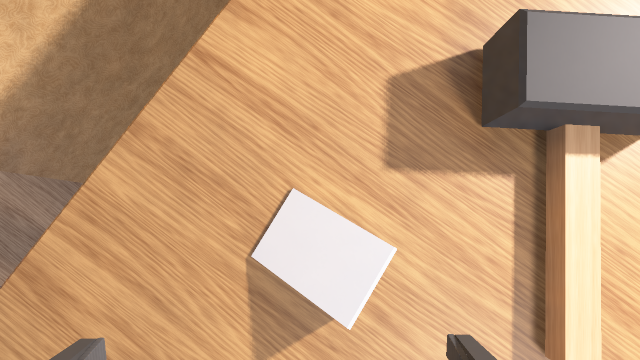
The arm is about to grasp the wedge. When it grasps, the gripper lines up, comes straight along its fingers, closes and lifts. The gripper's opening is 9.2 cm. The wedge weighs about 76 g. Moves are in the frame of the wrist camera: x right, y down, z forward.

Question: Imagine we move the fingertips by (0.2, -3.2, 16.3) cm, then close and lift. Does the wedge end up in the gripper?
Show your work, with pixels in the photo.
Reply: Open fingertips: (235, 199) and (374, 198)
Their height above the table: 0.4 cm
Way in: clear.
The fingers overlap it by 1.4 cm from their tips.
They meet a corner or a slope.
That's too steep for friction to hold.
Answer: No

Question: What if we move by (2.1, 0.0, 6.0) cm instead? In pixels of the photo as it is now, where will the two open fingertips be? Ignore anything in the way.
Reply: (231, 289) and (452, 287)

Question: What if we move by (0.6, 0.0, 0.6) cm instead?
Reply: (137, 339) and (458, 335)
